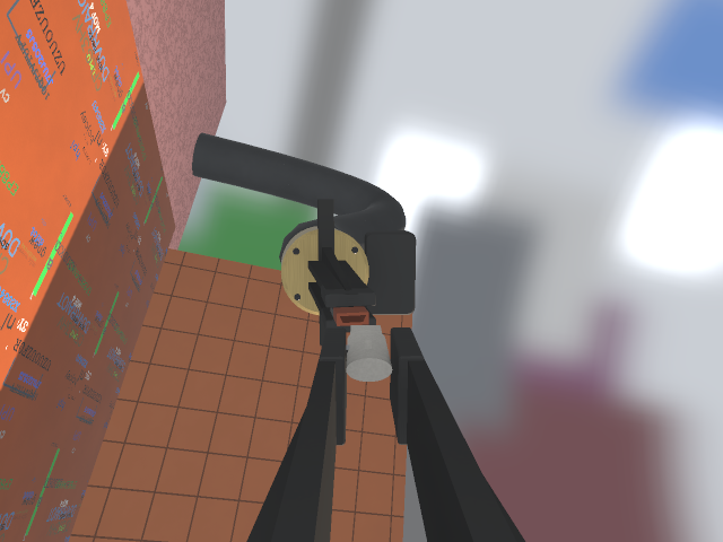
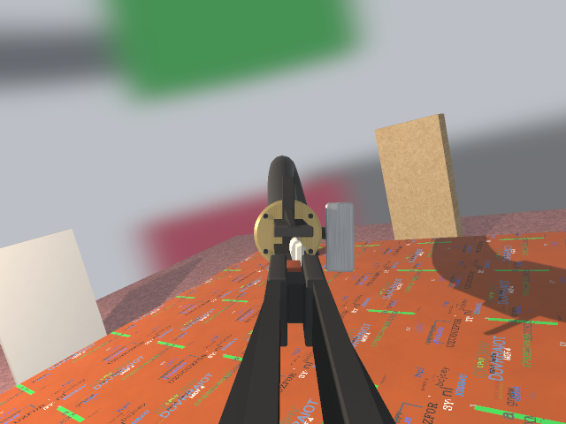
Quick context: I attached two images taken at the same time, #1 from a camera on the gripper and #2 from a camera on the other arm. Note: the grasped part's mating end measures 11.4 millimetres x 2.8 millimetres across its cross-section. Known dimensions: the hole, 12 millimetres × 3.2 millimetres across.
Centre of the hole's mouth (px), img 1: (353,319)
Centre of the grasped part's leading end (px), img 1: (365,328)
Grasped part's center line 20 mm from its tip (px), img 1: (367,345)
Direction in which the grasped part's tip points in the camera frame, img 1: [-0.02, -0.16, 0.99]
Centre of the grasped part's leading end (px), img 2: (299,256)
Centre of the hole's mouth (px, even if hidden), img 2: (293,276)
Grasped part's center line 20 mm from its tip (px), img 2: (297,251)
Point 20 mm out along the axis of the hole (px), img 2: (292,262)
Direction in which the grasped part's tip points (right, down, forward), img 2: [0.01, 0.01, -1.00]
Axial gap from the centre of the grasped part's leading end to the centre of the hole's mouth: 29.1 mm
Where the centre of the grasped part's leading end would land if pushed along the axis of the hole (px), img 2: (302,275)
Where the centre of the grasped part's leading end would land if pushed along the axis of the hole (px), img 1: (353,310)

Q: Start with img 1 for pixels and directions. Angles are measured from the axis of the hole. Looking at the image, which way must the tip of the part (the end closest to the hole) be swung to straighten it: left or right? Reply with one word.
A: left

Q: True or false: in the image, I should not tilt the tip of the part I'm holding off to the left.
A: False

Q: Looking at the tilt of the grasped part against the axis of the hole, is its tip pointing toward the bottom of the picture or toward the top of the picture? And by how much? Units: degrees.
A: 0.7 degrees up

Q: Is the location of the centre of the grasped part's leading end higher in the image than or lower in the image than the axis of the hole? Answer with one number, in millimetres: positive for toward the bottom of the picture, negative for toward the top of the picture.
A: -3.9

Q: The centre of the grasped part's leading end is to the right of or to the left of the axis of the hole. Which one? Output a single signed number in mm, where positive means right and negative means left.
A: +0.3

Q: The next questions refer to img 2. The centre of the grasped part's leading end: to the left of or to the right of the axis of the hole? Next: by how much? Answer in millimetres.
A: 3.9 mm right

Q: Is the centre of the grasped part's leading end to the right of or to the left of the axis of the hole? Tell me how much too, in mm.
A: 3.9 mm right
